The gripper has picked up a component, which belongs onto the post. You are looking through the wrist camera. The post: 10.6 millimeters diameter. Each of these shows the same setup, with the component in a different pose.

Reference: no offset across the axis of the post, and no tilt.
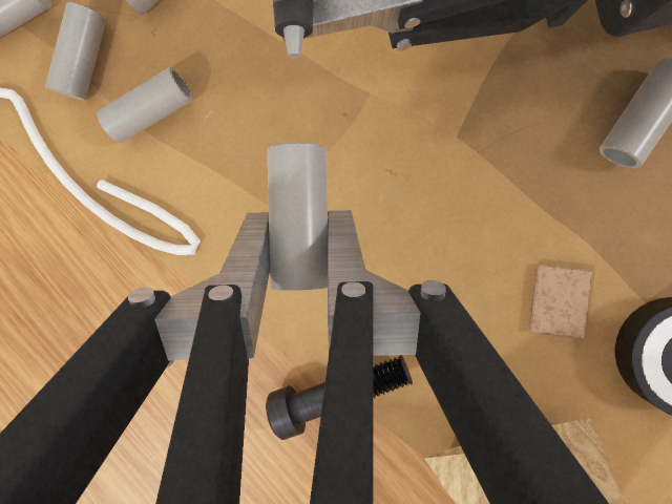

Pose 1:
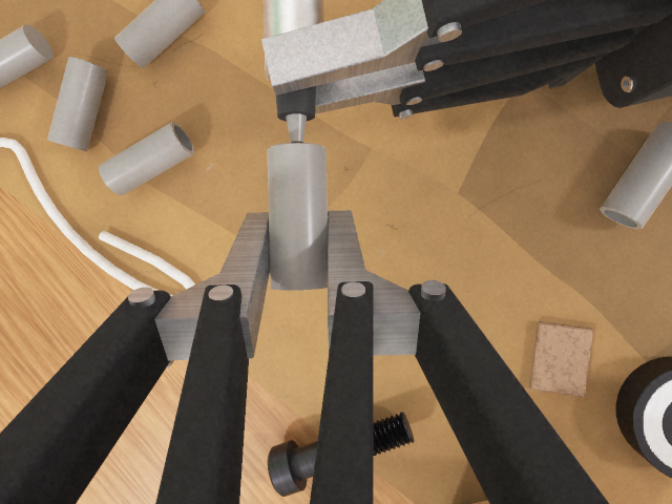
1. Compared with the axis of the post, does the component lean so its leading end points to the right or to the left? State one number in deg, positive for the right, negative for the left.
0.0
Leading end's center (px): [296, 149]
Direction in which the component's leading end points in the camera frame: [-0.02, -1.00, 0.00]
